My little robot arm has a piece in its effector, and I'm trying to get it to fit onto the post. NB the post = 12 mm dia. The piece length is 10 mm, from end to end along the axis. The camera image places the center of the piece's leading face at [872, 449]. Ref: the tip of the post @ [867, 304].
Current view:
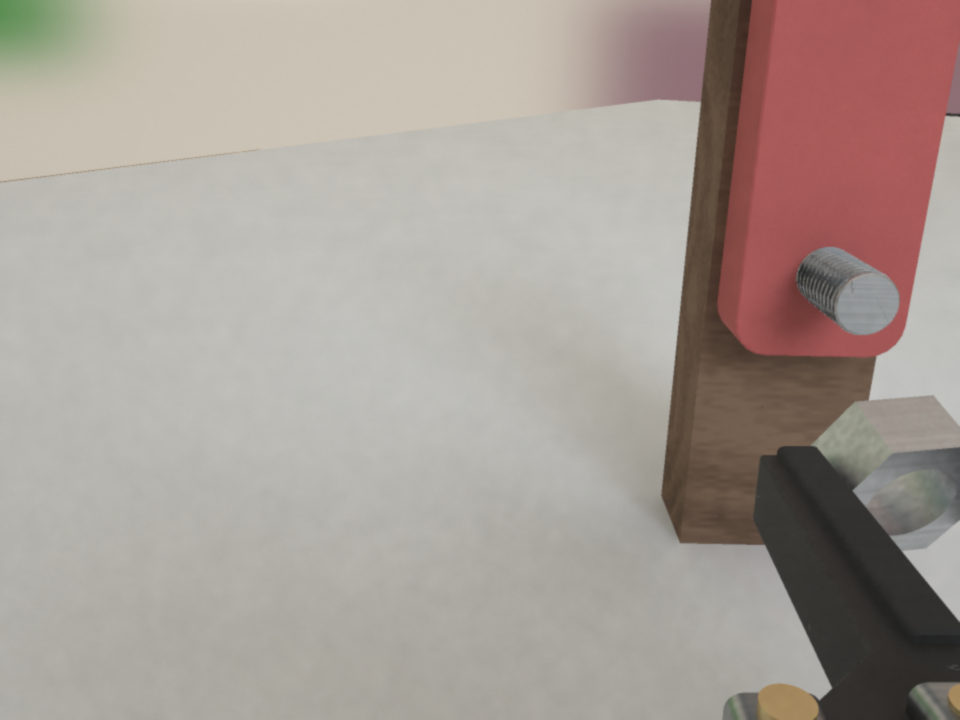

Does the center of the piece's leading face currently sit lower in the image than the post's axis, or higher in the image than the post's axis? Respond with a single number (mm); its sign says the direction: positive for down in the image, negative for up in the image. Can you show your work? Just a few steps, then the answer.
Leading end at [872, 449], post at [867, 304]
Gap along the axis ≈ 41.0 mm
Pushed straight on, it lands at [780, 353]
Its miss has a component of 48.6 px down in the image
Scale that way ≈ 5.35 px/mm
Offset = 48.6 / 5.35 = 9.1 mm
Final answer: +9.1
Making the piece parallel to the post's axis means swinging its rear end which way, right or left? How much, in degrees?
Left, 8 degrees
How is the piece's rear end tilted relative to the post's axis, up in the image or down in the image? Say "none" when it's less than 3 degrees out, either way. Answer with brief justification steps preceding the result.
Leading end at [872, 449]
10 mm back along its center line: [909, 502]
If it were straight, that would be at [904, 483]
The difference has a component of 21.6 px down in the image
At about 7.0 px/mm, that's 21.6 / 7.0 = 3.1 mm
Its rear end leans asin(3.1 / 10) = 18° that way, so its leading end points up in the image
Final answer: Down
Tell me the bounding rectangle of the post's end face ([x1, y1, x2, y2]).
[835, 273, 900, 335]
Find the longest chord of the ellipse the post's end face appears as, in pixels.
68 px
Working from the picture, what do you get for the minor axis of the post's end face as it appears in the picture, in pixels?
58 px
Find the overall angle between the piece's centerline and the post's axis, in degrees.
20 degrees
